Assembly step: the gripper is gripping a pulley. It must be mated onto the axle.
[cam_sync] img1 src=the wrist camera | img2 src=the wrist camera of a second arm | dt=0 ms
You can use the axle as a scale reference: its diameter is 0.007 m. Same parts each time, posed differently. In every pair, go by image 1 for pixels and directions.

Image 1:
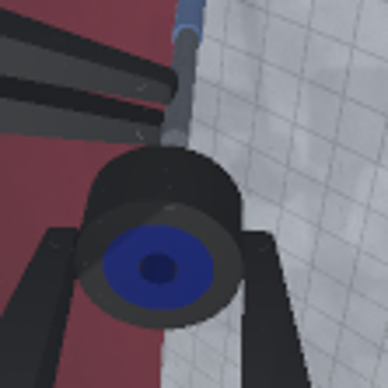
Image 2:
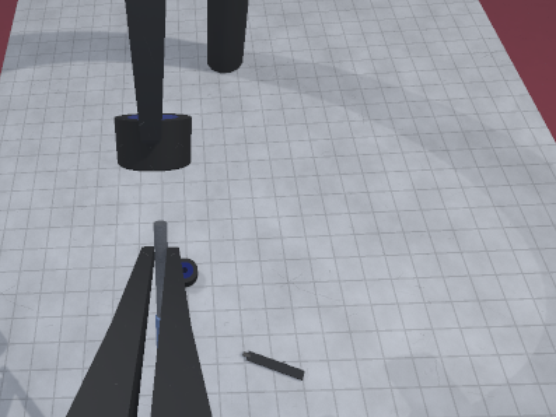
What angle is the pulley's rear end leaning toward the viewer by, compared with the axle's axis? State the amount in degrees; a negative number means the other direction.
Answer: 0

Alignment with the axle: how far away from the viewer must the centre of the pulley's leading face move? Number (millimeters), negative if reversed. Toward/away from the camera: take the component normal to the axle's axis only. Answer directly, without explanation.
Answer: +2

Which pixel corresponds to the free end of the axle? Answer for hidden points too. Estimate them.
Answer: [175, 141]

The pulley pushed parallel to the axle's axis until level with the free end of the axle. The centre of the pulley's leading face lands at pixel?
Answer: [174, 135]

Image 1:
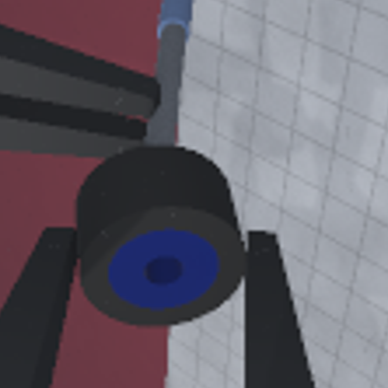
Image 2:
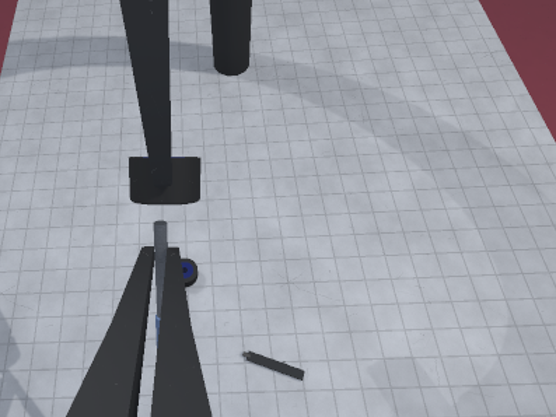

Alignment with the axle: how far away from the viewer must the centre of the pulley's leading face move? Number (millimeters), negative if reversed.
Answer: -3

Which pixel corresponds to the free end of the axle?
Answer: [157, 161]

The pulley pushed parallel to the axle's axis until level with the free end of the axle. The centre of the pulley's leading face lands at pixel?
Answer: [157, 171]
